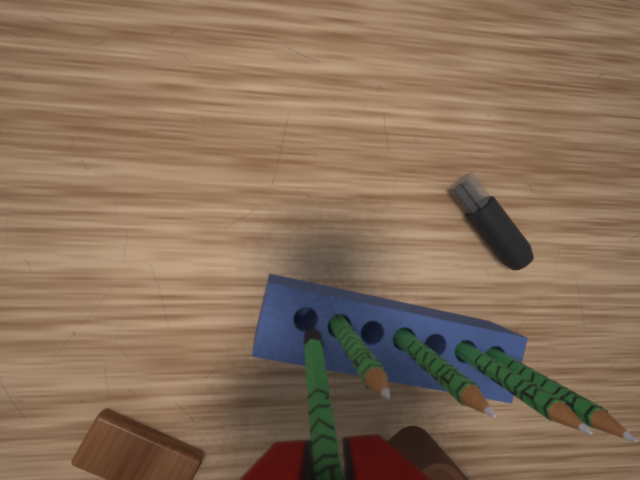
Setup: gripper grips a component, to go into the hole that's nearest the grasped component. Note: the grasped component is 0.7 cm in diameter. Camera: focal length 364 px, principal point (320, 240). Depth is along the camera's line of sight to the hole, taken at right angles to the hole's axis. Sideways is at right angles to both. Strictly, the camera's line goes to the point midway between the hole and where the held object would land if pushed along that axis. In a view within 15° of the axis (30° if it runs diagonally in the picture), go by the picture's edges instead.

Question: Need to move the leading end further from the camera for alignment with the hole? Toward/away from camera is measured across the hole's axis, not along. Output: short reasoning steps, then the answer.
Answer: Leading end at (312, 336), hole at (305, 319)
Gap along the axis ≈ 2.1 mm
Pushed straight in, it lands at (311, 334)
Its miss has a component of 15.6 px further from the camera
Scale that way ≈ 2.5 px/mm
Offset = 15.6 / 2.5 = 6.2 mm
Answer: no
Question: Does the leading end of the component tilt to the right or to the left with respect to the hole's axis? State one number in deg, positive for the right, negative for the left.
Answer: +7
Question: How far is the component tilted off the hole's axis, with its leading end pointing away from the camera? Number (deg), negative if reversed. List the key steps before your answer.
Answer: Leading end at (312, 336)
50 mm back along its center line: (323, 430)
If it were straight, that would be at (335, 397)
The difference has a component of 27.4 px further from the camera
At about 3.81 px/mm, that's 27.4 / 3.81 = 7.2 mm
Its back end leans asin(7.2 / 50) = 8° that way, so its leading end points nearer to the camera
Answer: -8
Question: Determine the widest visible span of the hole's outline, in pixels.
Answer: 25
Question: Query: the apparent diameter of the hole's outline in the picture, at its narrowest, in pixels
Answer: 24
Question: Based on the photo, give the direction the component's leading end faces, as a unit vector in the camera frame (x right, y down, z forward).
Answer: [-0.08, -0.22, 0.97]
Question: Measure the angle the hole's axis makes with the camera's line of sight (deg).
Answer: 16
